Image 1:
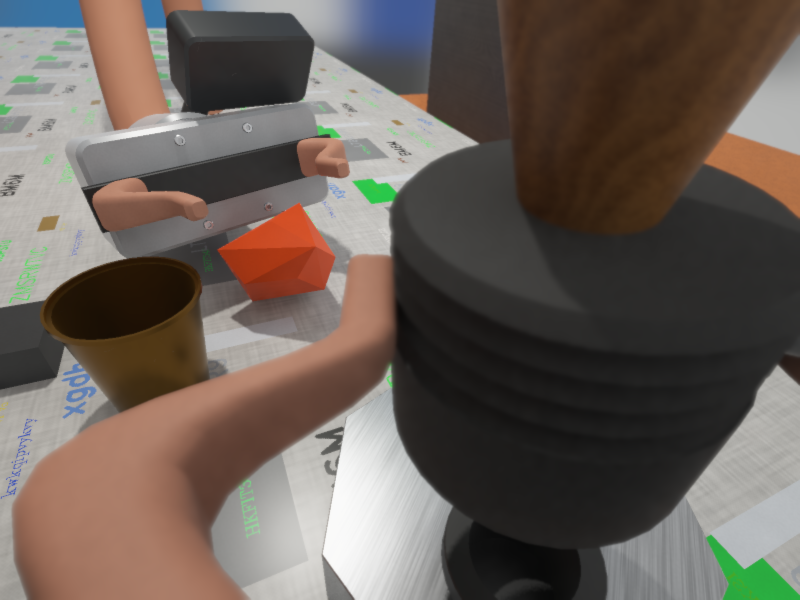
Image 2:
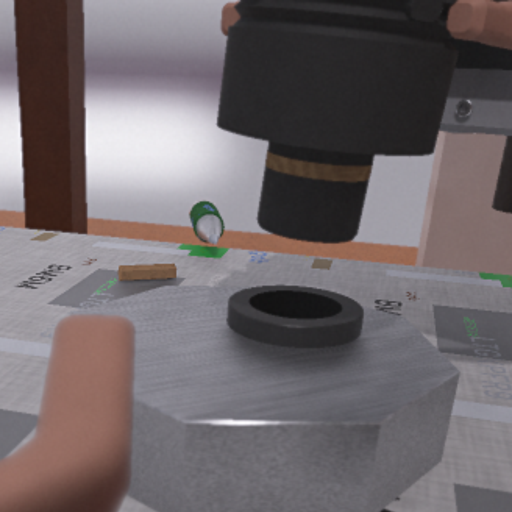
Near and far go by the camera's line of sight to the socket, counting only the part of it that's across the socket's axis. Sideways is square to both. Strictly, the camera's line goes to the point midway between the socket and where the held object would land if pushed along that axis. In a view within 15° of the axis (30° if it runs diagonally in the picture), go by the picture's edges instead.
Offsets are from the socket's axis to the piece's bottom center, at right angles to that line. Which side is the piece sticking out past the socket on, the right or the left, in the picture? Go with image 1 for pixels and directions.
left
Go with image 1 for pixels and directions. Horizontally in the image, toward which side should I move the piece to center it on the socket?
The right.
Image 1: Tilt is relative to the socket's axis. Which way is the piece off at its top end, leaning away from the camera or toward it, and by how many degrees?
Toward the camera, 3°
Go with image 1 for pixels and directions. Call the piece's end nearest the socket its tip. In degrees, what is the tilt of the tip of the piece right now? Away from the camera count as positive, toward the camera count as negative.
+3°
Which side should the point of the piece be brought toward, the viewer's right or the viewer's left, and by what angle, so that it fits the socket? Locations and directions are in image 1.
The viewer's left, 3°
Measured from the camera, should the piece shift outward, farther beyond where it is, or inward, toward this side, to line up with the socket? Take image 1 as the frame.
Inward
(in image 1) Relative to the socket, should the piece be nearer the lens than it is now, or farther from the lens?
Nearer
